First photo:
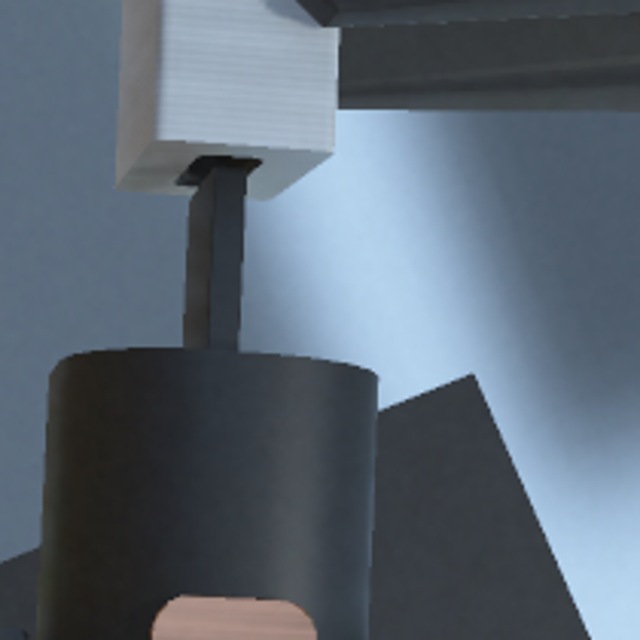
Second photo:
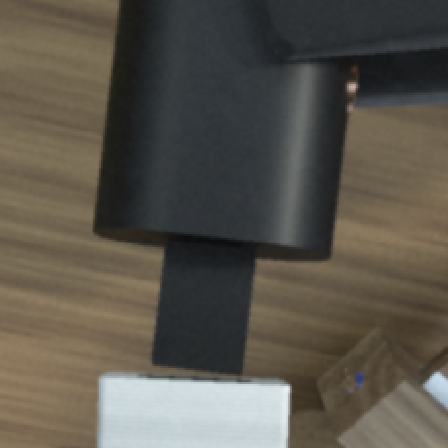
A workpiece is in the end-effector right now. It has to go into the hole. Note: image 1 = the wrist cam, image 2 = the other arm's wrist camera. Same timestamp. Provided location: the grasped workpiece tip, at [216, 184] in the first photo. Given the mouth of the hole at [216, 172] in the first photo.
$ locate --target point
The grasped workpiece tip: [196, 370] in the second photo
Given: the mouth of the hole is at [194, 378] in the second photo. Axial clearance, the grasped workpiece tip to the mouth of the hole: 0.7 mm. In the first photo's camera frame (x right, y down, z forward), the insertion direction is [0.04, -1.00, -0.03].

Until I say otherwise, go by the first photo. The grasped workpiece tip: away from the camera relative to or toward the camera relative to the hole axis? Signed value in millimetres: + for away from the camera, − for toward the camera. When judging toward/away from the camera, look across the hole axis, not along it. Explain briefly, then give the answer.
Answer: The first photo: tip at [216, 184], hole at [216, 172]
The second photo: tip at [196, 370], hole at [194, 378]
Let g be the gap along the axis, d the offset away from the first photo's camera, and s the offset to the right in the first photo
s ≈ 0.0 mm
In the first photo it looks 0.7 mm out along the axis: 0.98 g + 0.18 d = 0.7
In the second photo it looks 0.1 mm across the axis (right is positive): -0.98 d + 0.18 s = 0.1
Solving: g = 0.7 mm, d = -0.1 mm
Answer: -0.1
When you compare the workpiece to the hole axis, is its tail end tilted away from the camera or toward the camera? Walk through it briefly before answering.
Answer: If it were straight, the workpiece would be seen about 80° from end-on
It's seen about 76° from end-on
Its tail end leans 80 - 76 = 4° toward the camera, so its tip points away from the camera
Answer: Toward
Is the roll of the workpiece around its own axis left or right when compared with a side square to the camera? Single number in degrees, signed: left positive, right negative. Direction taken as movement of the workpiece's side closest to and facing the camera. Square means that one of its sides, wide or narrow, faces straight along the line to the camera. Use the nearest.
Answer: -10
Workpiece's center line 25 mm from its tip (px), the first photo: [198, 598]
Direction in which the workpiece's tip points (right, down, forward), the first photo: [0.05, -1.00, 0.04]
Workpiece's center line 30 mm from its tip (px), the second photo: [233, 53]
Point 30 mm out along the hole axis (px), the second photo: [208, 58]
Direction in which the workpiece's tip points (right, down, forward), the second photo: [-0.12, 0.99, 0.01]
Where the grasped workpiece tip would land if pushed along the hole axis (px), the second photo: [196, 378]
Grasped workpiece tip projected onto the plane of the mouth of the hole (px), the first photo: [217, 172]
